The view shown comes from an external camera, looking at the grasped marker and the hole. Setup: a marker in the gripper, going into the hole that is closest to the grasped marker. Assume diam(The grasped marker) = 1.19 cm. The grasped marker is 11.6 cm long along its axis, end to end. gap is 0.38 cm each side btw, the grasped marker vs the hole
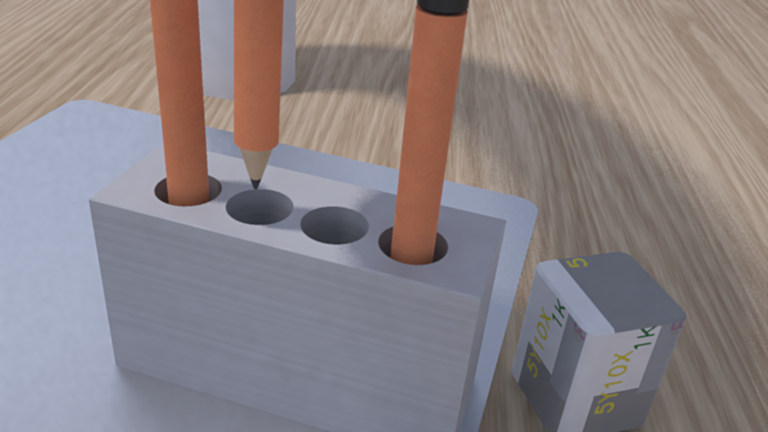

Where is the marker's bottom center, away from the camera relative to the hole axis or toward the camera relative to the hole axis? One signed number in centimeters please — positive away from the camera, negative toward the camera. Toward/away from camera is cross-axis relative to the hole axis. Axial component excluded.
-0.45

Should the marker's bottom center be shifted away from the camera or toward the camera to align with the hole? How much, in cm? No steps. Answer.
0.45 cm away

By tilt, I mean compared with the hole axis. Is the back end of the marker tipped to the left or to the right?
right

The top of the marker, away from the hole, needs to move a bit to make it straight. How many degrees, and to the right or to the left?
1.7° to the left

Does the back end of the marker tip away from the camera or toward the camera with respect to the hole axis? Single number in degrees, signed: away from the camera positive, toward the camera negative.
-0.5
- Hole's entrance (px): (259, 206)
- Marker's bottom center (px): (255, 188)
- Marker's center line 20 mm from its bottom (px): (256, 123)
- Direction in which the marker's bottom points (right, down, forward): [-0.11, 0.83, 0.55]
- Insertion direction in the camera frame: [-0.08, 0.84, 0.54]
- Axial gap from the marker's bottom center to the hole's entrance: 0.89 cm
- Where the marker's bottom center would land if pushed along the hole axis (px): (256, 214)
